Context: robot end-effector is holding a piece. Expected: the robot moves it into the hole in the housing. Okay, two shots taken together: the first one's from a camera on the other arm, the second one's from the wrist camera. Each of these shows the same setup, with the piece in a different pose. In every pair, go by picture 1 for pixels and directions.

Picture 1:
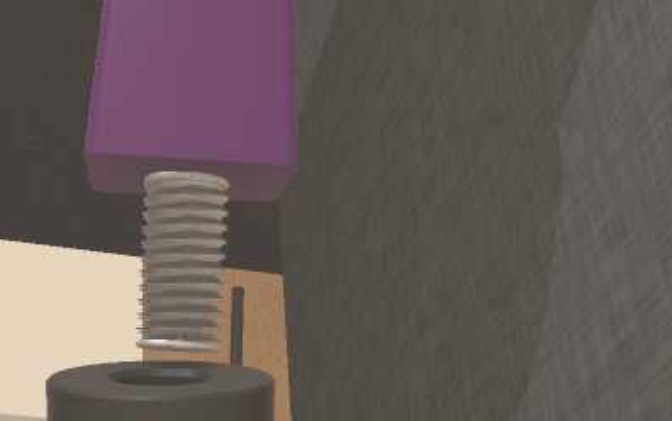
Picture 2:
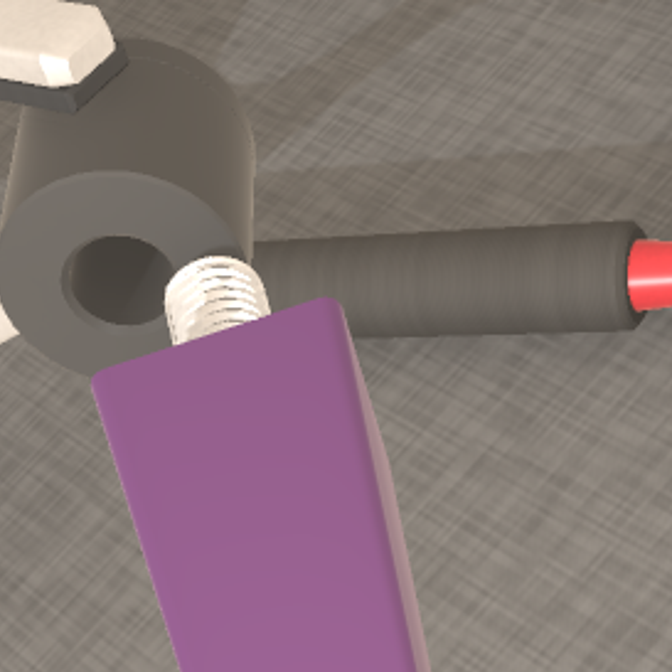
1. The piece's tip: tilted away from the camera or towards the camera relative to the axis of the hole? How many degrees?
Towards, 10°

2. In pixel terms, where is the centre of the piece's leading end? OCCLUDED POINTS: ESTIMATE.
[177, 349]

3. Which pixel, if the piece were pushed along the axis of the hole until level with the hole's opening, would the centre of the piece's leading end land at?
[177, 364]

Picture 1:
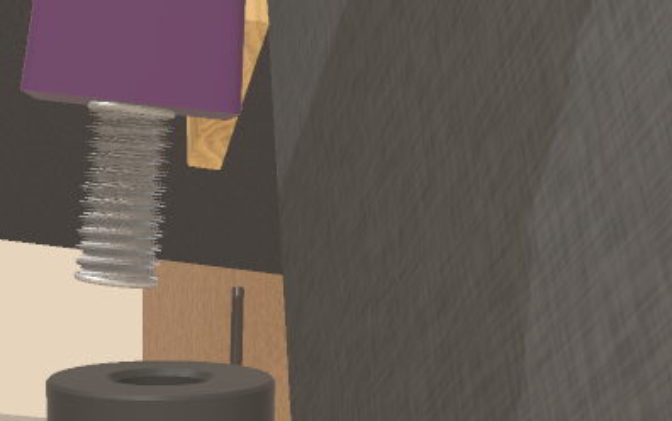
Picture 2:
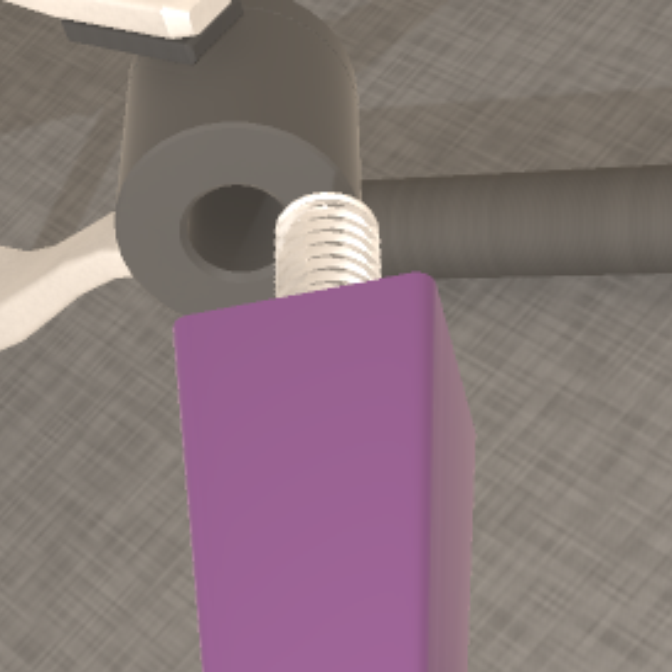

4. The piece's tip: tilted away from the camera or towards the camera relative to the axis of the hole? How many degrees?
Away, 1°

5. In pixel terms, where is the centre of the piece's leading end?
[115, 282]

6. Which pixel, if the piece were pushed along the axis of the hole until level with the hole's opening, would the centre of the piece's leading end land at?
[116, 362]

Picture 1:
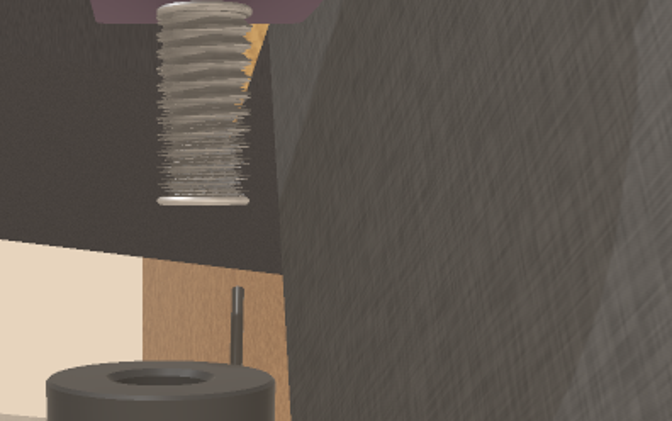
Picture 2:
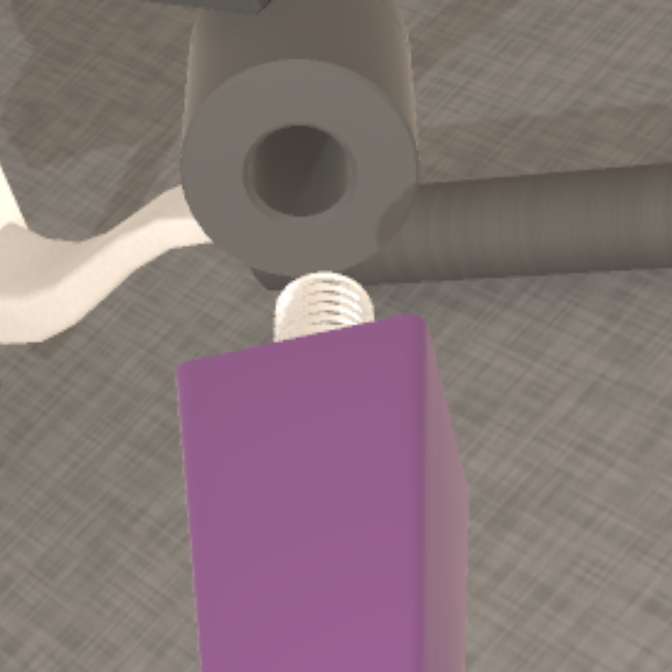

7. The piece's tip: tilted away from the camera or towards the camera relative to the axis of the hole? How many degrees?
0°

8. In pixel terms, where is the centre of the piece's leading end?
[203, 204]

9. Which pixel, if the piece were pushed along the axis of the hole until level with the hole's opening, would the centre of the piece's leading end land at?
[202, 374]

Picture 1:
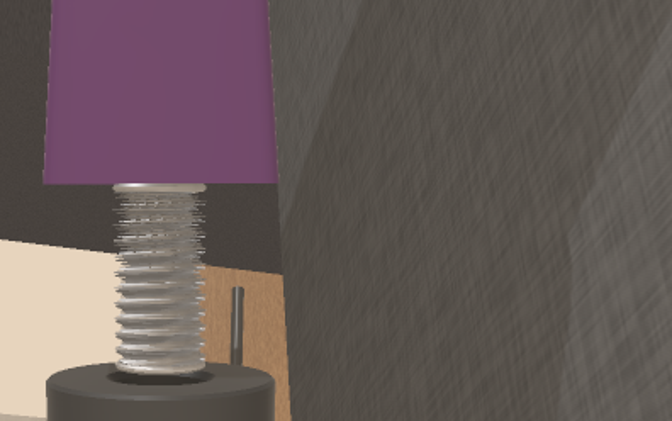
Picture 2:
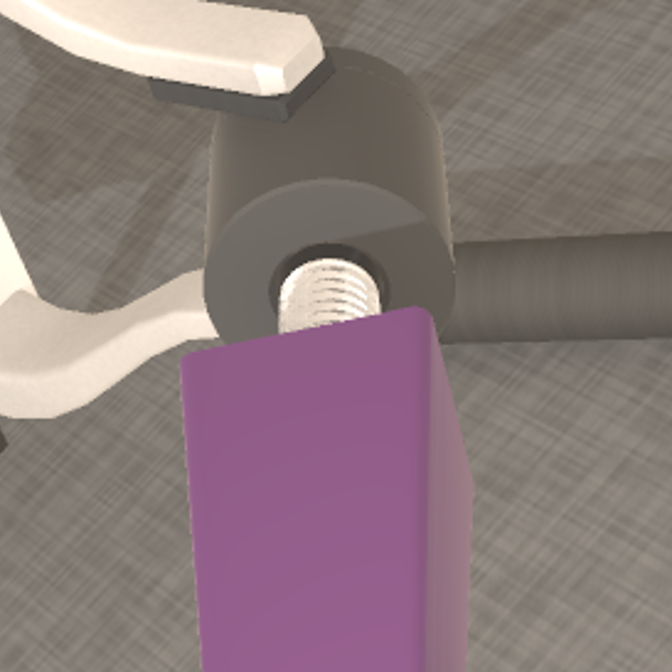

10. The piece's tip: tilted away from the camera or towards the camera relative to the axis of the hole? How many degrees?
0°

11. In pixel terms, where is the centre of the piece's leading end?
[160, 368]

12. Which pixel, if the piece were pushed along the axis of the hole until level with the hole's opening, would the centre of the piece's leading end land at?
[160, 376]
